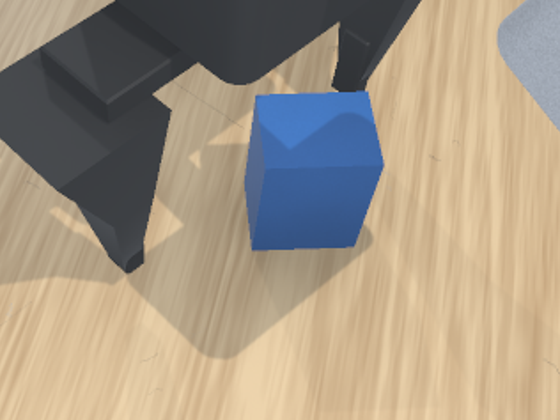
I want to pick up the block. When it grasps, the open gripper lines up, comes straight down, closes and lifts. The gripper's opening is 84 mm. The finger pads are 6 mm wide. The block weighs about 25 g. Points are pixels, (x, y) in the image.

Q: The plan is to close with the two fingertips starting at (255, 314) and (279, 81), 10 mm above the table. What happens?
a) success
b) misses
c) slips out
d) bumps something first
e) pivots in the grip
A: a
